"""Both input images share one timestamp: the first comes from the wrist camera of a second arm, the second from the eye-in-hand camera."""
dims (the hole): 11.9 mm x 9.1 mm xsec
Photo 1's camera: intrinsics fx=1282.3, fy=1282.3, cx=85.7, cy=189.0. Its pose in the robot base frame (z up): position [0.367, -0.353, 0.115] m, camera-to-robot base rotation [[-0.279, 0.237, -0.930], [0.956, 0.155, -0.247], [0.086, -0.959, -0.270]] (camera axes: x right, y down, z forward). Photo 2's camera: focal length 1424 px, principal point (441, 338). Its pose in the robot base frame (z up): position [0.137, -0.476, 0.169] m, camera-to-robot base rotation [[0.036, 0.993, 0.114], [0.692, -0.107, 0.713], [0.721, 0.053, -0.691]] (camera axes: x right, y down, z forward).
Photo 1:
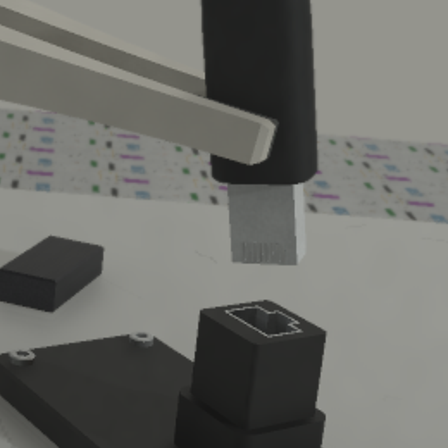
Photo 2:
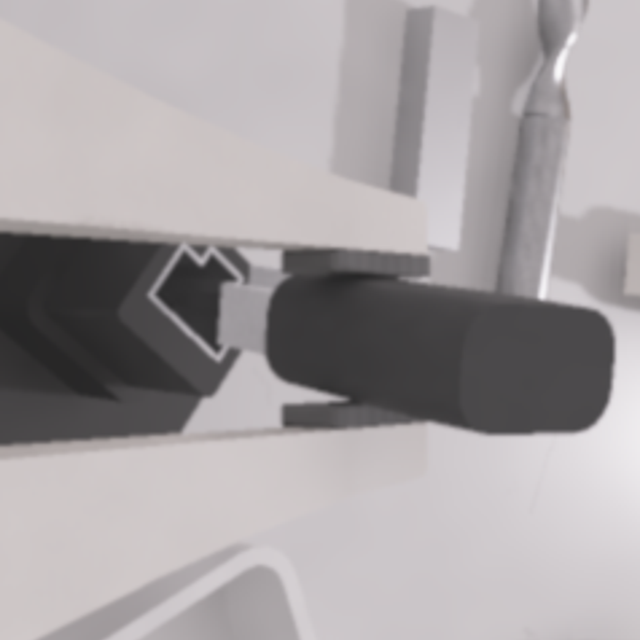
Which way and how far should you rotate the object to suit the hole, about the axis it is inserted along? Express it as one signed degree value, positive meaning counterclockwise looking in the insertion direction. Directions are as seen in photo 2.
-37°
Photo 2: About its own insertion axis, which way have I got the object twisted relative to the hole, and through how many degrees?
Counterclockwise, through 37 degrees.
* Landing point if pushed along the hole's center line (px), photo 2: (200, 310)
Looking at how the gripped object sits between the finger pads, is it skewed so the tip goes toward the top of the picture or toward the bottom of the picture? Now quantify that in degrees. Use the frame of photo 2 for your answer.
Up, 6 degrees
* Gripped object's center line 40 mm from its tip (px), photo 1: (257, 31)
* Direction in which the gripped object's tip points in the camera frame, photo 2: [-0.59, -0.11, 0.80]
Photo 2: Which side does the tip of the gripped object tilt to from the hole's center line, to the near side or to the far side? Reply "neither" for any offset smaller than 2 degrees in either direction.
Far side
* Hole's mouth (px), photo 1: (262, 321)
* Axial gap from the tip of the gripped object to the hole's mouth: 12.1 mm
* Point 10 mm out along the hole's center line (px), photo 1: (269, 268)
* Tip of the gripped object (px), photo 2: (265, 314)
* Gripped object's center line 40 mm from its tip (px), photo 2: (487, 359)
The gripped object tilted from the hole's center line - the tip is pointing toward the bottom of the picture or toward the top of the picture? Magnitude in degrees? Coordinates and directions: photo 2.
Up, 4 degrees
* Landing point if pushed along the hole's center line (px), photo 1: (260, 322)
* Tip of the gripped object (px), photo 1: (269, 258)
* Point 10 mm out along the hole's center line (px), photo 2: (254, 306)
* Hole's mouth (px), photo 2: (201, 303)
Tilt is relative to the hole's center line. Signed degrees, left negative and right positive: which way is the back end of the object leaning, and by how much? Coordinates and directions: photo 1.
-10°
